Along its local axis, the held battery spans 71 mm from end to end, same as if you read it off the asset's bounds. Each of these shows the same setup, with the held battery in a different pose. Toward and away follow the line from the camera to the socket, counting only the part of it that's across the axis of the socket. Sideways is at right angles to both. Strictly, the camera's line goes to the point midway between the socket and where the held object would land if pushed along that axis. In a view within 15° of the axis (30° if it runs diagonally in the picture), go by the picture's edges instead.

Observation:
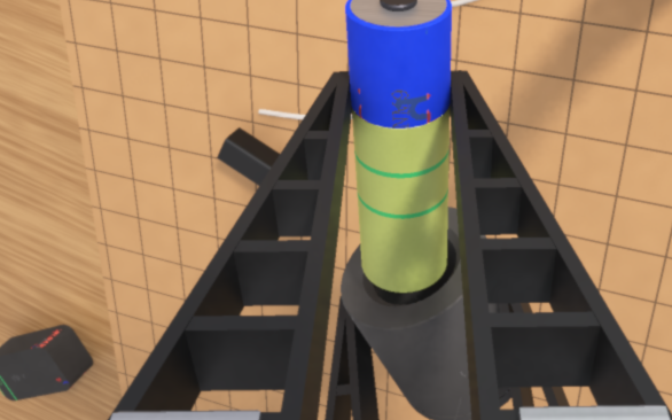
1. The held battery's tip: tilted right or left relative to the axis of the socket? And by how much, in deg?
left, 20 degrees

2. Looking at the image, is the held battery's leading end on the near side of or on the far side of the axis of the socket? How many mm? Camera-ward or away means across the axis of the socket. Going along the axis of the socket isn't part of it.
near side, 4.5 mm

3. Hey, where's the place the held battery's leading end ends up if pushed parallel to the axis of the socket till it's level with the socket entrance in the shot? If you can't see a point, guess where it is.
[412, 275]

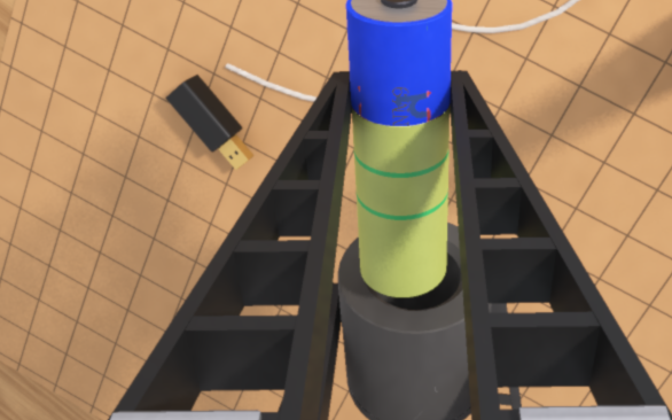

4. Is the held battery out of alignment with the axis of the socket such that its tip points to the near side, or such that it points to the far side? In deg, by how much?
near side, 2 degrees

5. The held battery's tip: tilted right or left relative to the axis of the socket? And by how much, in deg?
0 degrees

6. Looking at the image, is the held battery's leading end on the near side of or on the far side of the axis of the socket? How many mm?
near side, 6.4 mm

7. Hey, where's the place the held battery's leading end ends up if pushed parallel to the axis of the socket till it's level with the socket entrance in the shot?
[403, 288]

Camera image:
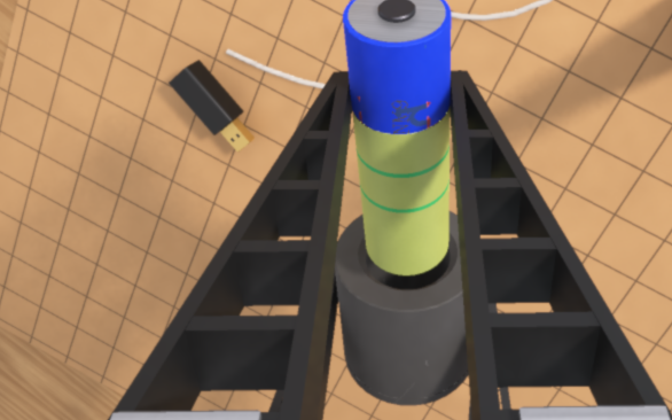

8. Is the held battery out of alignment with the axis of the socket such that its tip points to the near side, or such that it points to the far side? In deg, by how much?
far side, 5 degrees

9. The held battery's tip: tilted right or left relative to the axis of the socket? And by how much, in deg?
right, 1 degree

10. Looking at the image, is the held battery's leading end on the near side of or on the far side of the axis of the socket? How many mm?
near side, 8.3 mm

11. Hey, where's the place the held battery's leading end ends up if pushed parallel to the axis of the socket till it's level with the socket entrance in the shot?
[408, 275]

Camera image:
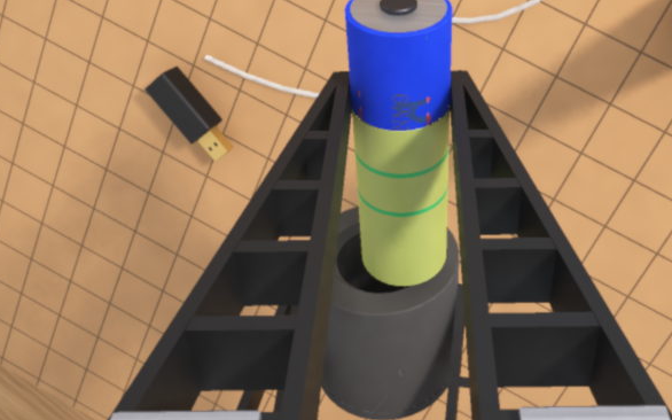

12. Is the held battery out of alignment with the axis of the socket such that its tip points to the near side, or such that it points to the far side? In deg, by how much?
far side, 3 degrees

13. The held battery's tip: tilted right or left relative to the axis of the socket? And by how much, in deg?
0 degrees

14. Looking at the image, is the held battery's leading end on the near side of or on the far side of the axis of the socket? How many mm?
near side, 4.7 mm

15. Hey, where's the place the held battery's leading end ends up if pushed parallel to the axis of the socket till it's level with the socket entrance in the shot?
[404, 265]

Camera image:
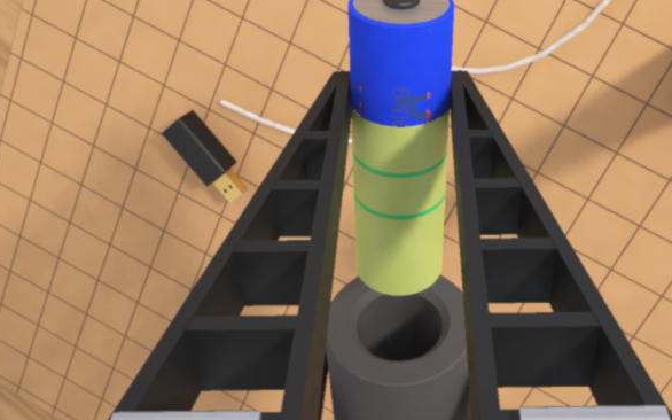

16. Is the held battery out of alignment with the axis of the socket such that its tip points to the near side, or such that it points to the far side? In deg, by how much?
near side, 2 degrees

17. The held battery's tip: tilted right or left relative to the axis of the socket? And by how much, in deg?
left, 2 degrees

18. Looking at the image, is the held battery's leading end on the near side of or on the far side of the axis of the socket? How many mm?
near side, 4.1 mm

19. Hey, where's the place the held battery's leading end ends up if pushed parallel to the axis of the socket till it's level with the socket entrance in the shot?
[400, 332]

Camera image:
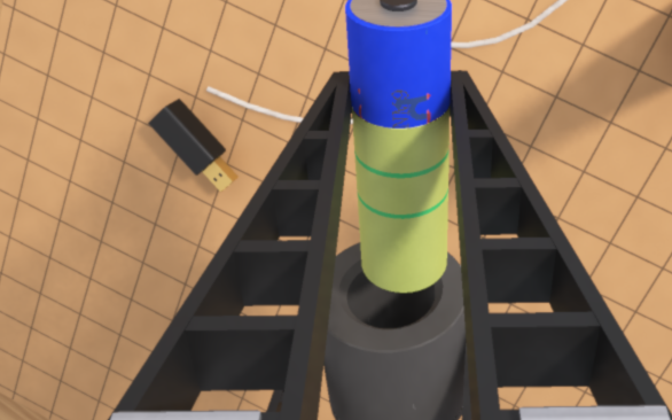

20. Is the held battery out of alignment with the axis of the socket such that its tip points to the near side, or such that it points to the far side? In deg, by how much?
far side, 1 degree

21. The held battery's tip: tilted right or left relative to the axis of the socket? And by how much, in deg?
left, 2 degrees

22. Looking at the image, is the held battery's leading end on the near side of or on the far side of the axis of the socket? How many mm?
near side, 3.9 mm

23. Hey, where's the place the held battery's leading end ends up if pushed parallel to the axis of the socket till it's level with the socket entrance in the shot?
[406, 298]

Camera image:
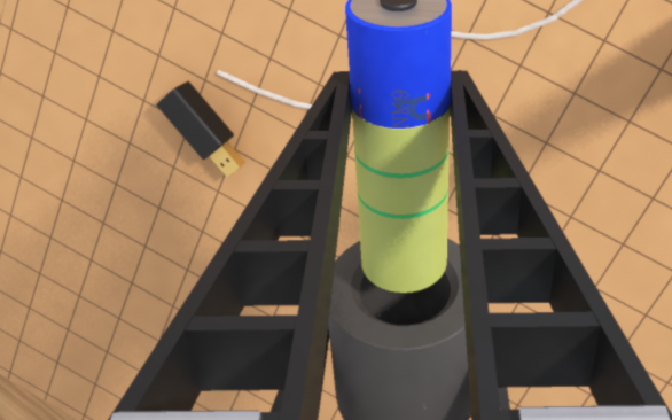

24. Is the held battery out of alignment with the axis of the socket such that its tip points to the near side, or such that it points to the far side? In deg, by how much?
0 degrees

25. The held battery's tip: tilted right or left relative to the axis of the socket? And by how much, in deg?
0 degrees

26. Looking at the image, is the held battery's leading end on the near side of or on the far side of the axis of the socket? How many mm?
0.0 mm

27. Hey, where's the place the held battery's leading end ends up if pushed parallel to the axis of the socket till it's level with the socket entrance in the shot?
[404, 283]

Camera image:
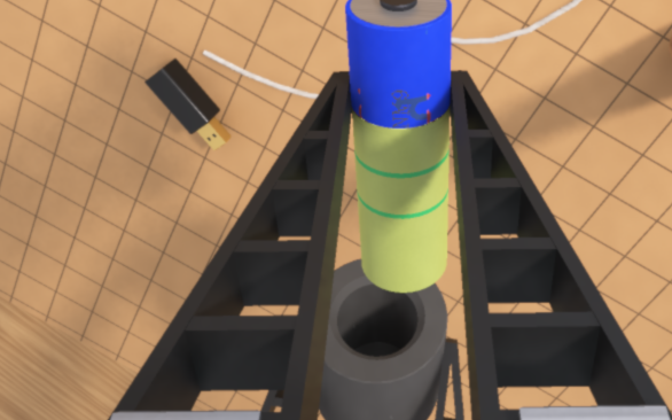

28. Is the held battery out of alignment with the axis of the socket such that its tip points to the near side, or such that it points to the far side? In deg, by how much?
near side, 10 degrees

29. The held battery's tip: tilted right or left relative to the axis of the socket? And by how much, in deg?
right, 3 degrees

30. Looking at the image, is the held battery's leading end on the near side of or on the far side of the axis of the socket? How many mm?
near side, 6.2 mm

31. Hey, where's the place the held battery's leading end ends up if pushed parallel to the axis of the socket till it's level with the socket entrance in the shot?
[400, 335]
